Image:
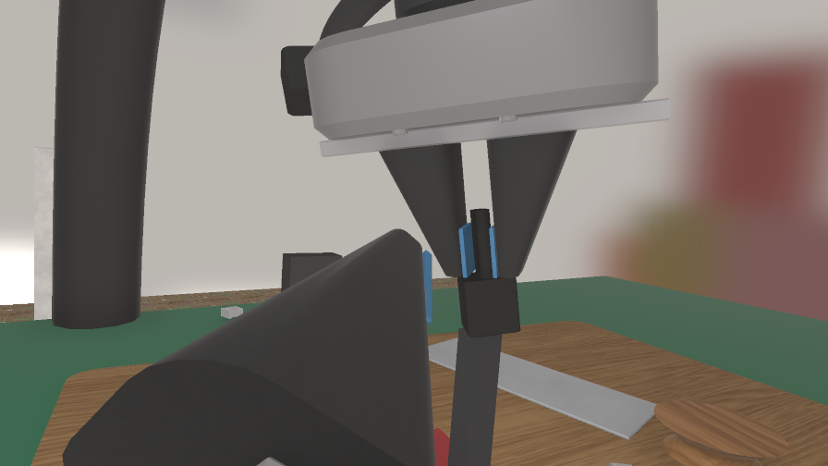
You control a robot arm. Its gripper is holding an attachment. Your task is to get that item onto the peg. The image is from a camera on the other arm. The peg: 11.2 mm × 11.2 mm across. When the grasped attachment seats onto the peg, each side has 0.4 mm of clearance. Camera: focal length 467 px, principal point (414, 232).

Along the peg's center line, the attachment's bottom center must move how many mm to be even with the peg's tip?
2.1 mm
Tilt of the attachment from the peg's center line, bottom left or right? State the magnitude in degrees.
right, 10 deg
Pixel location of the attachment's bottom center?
(489, 327)
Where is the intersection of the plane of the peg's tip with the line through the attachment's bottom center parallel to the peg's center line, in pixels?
(489, 333)
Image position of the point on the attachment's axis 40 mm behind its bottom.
(479, 217)
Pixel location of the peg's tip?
(480, 331)
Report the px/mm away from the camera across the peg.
0.8
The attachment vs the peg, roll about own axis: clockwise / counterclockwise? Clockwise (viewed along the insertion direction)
clockwise
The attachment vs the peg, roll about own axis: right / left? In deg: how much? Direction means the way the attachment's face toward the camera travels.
left, 26 deg
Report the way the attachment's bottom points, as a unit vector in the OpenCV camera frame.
[0.10, 0.99, 0.08]
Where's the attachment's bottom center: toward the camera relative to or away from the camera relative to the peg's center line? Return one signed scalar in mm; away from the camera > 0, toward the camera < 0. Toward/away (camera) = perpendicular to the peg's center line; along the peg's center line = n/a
-1.1
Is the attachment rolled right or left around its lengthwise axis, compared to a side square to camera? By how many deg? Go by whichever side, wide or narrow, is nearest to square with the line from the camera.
right, 11 deg
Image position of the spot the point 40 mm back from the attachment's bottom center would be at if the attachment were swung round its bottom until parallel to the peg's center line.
(499, 216)
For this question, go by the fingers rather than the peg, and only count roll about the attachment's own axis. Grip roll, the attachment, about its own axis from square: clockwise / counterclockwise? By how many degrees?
counterclockwise, 27 deg
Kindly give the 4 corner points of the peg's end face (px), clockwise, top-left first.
(458, 328), (483, 326), (502, 334), (476, 337)
